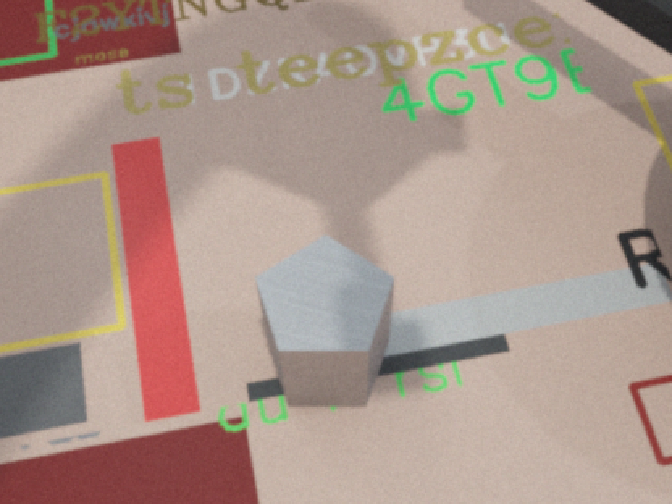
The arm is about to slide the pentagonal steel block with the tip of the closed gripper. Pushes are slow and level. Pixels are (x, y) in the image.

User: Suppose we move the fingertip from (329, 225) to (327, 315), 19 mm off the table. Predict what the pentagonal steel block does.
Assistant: It slides along with almost no turn.
